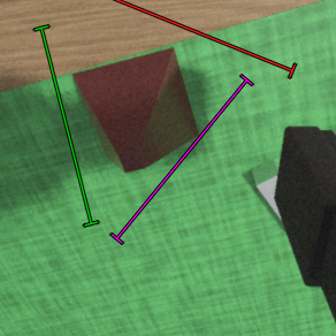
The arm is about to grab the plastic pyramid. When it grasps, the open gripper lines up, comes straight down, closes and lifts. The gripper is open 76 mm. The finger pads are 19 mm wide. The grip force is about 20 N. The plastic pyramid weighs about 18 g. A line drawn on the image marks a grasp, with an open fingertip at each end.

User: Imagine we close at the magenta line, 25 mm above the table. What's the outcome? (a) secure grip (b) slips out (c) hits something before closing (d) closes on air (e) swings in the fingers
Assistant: b
